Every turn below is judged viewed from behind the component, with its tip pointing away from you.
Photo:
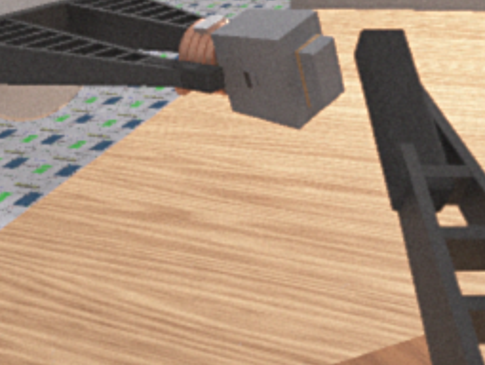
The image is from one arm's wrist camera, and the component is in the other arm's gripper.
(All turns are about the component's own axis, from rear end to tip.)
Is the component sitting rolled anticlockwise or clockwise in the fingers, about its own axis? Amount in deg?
clockwise, 13 degrees
